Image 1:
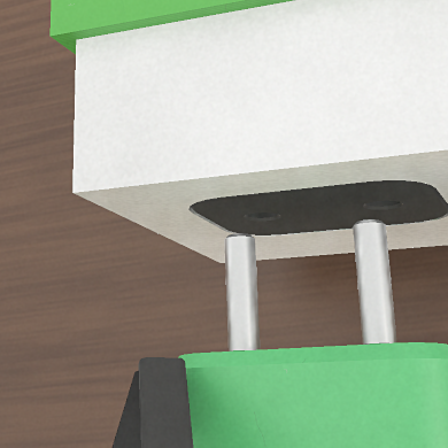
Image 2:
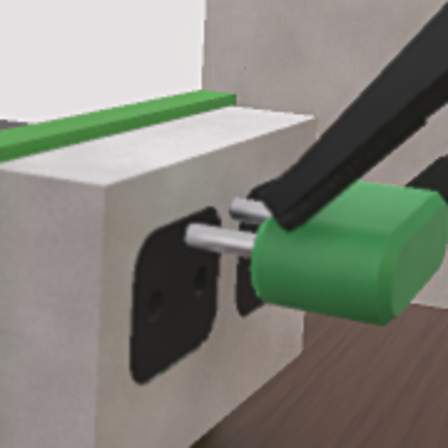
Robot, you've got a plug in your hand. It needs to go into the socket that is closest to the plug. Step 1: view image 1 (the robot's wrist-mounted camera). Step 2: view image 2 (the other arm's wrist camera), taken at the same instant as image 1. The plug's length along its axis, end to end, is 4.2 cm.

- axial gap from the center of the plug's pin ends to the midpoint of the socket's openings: 5.7 mm
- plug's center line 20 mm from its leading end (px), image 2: [308, 237]
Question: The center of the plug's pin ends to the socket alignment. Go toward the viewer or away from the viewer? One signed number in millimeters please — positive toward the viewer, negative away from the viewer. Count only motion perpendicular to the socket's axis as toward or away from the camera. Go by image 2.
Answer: -3.6
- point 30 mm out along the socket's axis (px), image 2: [323, 319]
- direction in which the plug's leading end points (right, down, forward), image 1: [0.00, -0.92, 0.38]
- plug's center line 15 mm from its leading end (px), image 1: [309, 340]
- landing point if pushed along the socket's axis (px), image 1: [299, 189]
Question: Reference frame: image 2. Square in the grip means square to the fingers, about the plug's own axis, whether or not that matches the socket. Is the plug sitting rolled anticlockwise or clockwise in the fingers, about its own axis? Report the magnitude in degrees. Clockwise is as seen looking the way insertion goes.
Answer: anticlockwise, 29 degrees
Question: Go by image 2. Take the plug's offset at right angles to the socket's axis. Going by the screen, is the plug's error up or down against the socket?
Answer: The error is up on the screen.
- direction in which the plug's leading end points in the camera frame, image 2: [-0.93, -0.11, 0.36]
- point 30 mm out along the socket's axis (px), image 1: [335, 418]
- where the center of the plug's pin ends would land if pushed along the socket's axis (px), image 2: [185, 216]
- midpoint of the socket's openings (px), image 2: [178, 292]
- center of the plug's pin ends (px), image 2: [211, 221]
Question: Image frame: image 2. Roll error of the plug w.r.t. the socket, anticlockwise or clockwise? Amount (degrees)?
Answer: anticlockwise, 4 degrees
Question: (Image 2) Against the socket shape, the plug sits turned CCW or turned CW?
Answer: CCW
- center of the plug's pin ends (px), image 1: [302, 229]
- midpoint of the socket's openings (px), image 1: [321, 211]
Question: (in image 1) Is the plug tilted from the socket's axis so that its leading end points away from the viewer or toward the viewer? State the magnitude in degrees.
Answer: 0 degrees
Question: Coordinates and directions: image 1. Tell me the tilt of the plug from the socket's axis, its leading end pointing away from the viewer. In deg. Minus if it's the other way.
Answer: 0
